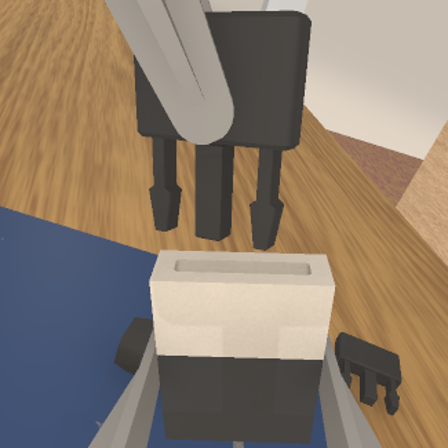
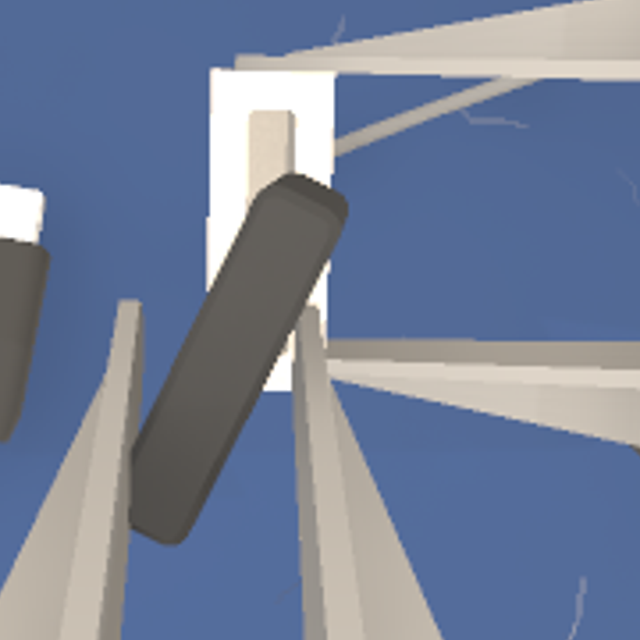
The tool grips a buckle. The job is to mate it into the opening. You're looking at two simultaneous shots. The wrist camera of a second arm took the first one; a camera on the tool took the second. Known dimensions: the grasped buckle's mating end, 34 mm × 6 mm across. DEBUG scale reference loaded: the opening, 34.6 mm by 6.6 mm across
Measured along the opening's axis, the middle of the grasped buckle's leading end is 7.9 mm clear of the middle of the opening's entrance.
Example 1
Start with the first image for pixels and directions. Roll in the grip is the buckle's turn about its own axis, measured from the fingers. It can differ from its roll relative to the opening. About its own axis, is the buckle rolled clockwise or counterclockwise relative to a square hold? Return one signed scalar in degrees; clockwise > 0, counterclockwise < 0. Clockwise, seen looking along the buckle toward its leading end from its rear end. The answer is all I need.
25

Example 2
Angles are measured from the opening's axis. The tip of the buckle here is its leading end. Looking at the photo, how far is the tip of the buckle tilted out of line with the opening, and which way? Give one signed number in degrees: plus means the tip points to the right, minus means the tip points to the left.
-2°

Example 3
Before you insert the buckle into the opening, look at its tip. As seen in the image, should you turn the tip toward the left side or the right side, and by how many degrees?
The right side, 2 degrees

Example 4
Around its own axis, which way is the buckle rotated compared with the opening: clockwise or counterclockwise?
clockwise

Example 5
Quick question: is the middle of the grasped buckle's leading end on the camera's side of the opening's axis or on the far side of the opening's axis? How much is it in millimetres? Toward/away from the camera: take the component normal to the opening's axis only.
far side, 0.6 mm

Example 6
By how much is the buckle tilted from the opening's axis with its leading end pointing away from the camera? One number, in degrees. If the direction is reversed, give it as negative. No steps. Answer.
-8

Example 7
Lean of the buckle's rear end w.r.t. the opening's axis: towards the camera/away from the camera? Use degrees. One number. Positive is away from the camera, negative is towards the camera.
8
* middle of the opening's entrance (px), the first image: [242, 267]
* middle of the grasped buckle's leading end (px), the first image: [213, 236]
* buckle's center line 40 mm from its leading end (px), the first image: [217, 47]
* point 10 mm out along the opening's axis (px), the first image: [243, 230]
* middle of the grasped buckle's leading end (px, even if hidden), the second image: [266, 298]
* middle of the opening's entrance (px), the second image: [269, 235]
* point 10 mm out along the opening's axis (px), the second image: [271, 245]
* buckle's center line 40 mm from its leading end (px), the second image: [227, 360]
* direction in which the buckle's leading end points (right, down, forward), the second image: [0.11, -0.17, 0.98]
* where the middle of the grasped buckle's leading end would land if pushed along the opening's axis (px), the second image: [265, 287]
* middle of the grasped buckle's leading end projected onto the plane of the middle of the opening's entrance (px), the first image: [213, 265]

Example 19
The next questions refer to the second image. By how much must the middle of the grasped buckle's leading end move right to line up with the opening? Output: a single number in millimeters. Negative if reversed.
0.5
